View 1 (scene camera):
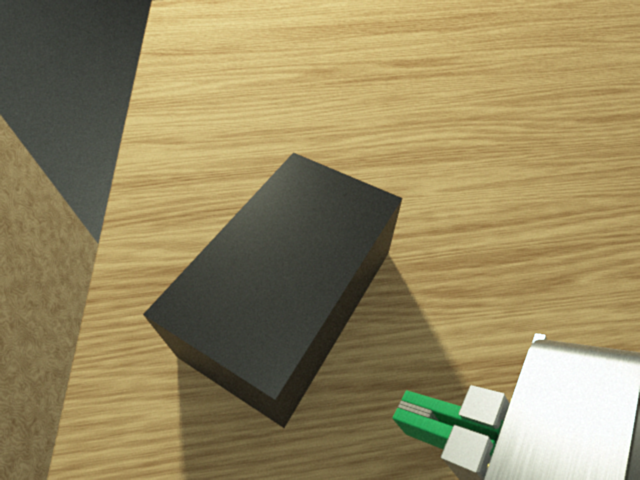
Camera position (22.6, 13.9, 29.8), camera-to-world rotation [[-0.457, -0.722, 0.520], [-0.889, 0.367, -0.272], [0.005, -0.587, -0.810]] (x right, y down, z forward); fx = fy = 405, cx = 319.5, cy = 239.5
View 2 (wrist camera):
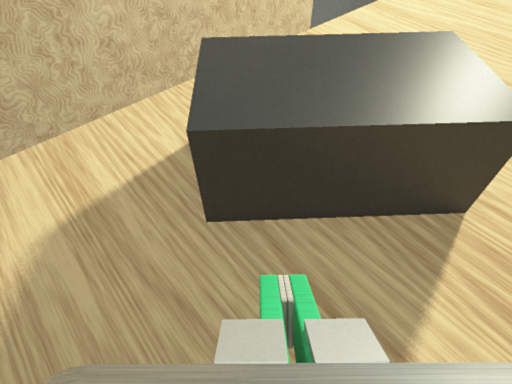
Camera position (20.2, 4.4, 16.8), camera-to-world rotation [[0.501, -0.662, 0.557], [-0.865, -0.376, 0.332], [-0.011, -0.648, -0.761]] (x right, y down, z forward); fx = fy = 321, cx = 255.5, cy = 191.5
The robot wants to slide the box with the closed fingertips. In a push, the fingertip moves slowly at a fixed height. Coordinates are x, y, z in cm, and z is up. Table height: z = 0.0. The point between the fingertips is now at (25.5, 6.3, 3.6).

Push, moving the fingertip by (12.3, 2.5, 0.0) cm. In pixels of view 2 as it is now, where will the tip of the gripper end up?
(333, 120)

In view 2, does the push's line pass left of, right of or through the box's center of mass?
Through it

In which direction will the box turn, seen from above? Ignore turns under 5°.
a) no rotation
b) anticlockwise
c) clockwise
a
